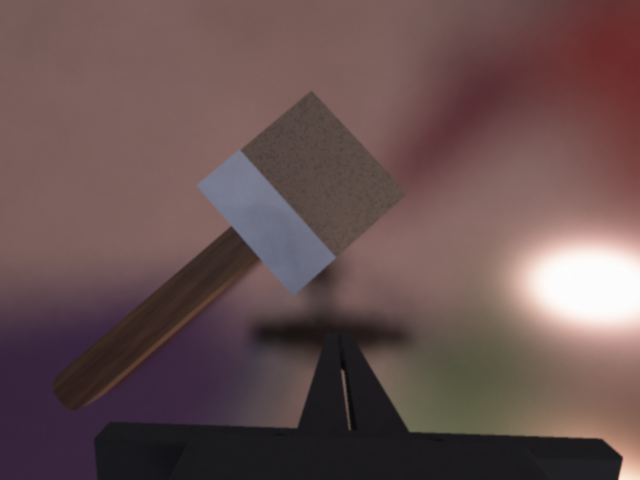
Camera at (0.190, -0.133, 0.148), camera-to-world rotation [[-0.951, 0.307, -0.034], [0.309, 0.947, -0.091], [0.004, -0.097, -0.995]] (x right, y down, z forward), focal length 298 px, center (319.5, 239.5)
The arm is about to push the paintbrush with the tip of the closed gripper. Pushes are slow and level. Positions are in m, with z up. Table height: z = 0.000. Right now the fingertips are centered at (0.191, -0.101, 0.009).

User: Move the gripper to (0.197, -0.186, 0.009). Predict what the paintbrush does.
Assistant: It slides, and turns counterclockwise by about 30° (seen from above).

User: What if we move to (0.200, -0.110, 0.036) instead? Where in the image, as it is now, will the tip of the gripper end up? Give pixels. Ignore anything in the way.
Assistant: (311, 337)

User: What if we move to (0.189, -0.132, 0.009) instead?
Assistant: (320, 270)
